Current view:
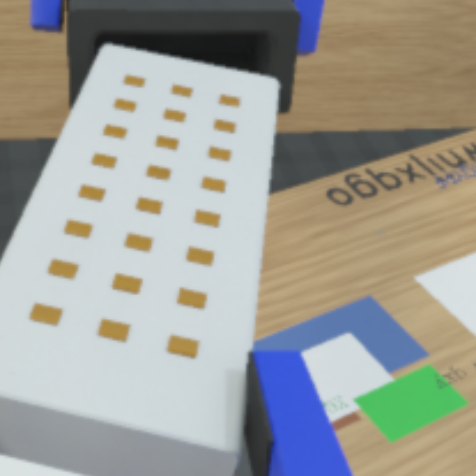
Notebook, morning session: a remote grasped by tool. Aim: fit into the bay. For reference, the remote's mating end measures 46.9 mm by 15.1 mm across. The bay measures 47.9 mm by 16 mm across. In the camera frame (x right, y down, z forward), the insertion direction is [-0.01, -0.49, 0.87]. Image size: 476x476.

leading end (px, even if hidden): (185, 85)
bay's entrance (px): (182, 63)
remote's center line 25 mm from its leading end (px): (171, 134)
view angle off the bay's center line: 21°
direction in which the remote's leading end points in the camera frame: [0.20, -0.57, 0.80]
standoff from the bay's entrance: 11 mm
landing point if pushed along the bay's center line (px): (182, 70)
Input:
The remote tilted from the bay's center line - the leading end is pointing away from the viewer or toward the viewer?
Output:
toward
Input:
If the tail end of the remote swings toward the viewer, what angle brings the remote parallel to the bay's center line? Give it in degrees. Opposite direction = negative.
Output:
3
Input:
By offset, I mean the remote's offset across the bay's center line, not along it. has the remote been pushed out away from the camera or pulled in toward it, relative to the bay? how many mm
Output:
pushed out away from the camera, 2 mm
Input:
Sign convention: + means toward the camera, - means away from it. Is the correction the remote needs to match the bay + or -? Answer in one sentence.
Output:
The correction is +.
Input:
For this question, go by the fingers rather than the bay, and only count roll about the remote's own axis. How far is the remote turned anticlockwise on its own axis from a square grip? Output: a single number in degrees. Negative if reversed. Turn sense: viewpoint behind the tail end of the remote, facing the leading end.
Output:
-7
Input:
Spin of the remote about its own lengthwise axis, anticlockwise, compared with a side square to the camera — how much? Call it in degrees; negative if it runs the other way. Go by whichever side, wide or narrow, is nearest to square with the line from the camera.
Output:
4
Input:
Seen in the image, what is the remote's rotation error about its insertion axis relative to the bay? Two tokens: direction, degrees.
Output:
clockwise 7
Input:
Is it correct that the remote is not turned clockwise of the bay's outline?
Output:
No
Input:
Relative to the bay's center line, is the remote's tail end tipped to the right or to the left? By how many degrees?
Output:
13° left
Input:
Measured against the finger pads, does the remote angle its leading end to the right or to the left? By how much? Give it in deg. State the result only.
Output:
12° right
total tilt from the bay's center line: 14°
